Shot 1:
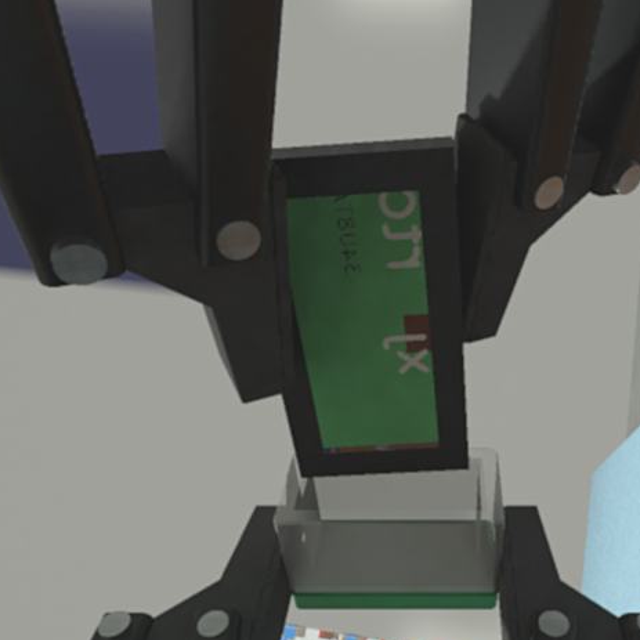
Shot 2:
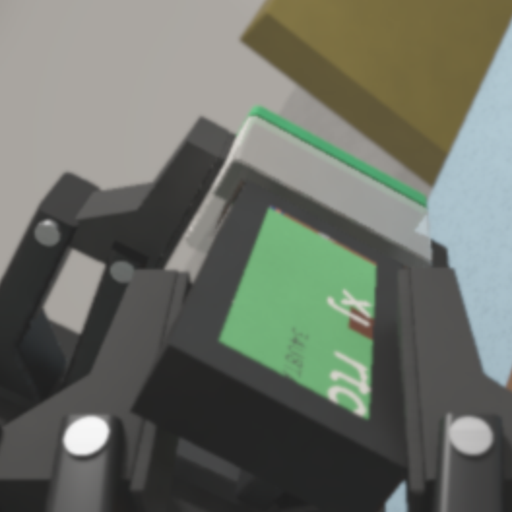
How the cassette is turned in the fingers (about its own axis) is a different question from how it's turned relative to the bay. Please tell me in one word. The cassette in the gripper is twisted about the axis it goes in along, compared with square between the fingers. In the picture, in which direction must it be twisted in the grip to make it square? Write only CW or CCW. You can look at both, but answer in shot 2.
CCW
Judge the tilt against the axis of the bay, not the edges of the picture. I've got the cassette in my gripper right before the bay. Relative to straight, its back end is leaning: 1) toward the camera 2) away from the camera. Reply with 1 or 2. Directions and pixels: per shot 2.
1
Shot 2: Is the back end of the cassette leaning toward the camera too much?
Yes
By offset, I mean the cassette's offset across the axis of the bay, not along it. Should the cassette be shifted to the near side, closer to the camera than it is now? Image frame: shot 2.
No
